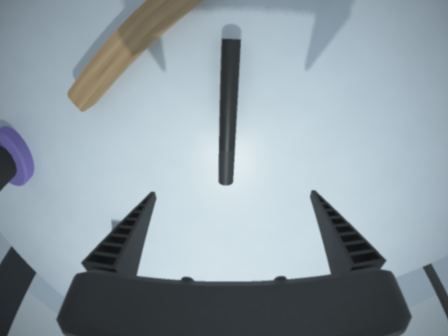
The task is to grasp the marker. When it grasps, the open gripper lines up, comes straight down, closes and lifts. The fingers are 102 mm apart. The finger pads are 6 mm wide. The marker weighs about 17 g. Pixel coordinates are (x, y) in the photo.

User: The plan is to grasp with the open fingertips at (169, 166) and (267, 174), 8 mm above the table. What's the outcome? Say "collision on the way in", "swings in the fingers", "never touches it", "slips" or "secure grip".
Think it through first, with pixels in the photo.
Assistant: Way in: clear.
The fingers overlap it by 8 mm from their tips.
Width at the pads: 15 mm
Once gripped, the pads press on it head-on.
Weight: about 17 g
Center of mass: (228, 118), 57 mm horizontally from the middle of where it's gripped
The pads can hold that.
Answer: secure grip
